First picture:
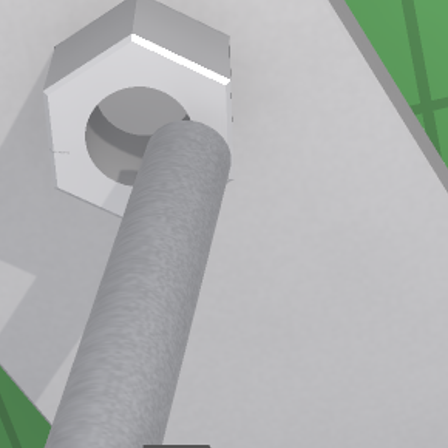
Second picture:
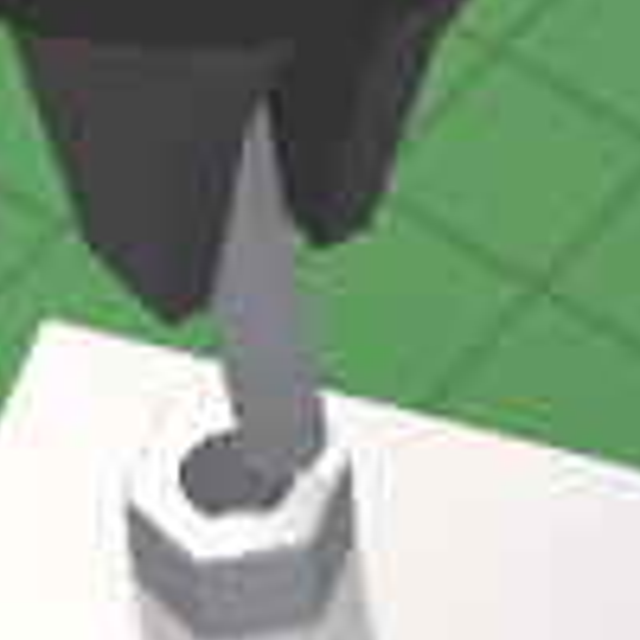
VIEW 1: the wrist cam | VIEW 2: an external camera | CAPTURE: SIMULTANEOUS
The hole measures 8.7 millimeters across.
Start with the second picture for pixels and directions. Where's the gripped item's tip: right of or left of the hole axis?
right
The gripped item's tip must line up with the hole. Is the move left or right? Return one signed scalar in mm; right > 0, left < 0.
-3.7
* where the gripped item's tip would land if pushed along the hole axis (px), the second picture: (284, 454)
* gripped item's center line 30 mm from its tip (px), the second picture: (246, 256)
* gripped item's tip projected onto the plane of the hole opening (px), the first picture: (188, 145)
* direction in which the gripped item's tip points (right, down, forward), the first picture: [0.23, -0.63, 0.74]
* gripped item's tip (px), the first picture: (188, 157)
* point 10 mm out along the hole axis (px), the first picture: (133, 193)
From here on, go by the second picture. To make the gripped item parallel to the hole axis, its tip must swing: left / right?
left
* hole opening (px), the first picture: (139, 137)
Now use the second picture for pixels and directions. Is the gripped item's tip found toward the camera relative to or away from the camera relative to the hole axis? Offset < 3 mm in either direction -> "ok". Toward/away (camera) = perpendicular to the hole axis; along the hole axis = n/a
ok
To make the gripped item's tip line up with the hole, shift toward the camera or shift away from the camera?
toward
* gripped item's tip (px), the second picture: (282, 436)
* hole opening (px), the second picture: (236, 475)
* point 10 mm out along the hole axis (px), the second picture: (228, 394)
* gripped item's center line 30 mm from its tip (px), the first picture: (111, 419)
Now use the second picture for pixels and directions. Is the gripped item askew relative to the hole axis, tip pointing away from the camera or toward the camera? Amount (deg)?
away, 11 deg
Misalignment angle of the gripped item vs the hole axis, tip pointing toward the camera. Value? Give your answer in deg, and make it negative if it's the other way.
-11
